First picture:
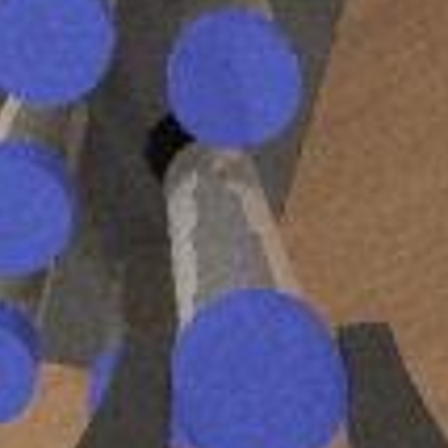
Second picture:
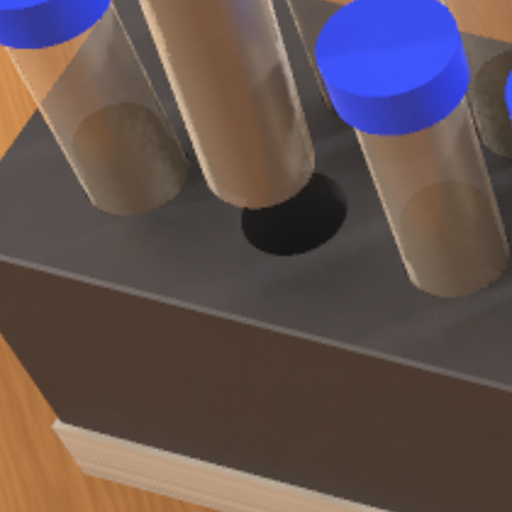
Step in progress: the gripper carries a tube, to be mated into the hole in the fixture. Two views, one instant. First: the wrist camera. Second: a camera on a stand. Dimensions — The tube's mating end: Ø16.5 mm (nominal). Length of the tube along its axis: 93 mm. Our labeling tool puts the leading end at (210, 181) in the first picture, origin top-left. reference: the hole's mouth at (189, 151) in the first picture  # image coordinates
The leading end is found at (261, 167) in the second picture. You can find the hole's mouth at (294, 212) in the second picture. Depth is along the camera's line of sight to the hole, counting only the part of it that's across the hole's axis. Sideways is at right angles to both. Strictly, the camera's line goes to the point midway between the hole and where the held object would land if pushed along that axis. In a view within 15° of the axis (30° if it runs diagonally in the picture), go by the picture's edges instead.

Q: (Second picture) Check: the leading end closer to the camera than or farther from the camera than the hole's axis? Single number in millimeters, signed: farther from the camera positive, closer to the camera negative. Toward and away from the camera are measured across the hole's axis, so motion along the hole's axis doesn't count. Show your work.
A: The second picture: leading end at (261, 167), hole at (294, 212)
The first picture: leading end at (210, 181), hole at (189, 151)
Let g be the gap along the axis, d the offset away from the second picture's camera, and s the offset to the right in the second picture
s ≈ -1.9 mm
In the second picture it looks 8.4 mm out along the axis: 0.64 g + 0.77 d = 8.4
In the first picture it looks 4.0 mm across the axis (right is positive): -0.85 d - 0.52 s = 4.0
Solving: g = 17.4 mm, d = -3.5 mm
=> -3.5
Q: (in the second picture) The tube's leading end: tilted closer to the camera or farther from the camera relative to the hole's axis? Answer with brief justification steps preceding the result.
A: If it were straight, the tube would be seen about 41° from end-on
It's seen about 36° from end-on
Its back end leans 41 - 36 = 5° closer to the camera, so its leading end points farther from the camera
=> Farther
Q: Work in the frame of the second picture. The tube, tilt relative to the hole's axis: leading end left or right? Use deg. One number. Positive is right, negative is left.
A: -3
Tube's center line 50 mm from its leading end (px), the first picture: (232, 271)
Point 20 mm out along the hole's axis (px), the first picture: (188, 187)
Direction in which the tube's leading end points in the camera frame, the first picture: [-0.10, -0.34, 0.94]
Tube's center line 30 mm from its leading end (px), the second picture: (222, 49)
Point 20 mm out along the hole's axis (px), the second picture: (261, 137)
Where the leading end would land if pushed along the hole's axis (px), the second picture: (289, 232)
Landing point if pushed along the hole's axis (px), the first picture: (209, 150)
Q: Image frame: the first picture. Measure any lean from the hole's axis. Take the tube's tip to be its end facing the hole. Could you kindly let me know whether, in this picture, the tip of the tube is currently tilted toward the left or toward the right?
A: The tip is tilted toward the left.
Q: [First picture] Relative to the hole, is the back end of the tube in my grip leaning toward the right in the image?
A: Yes
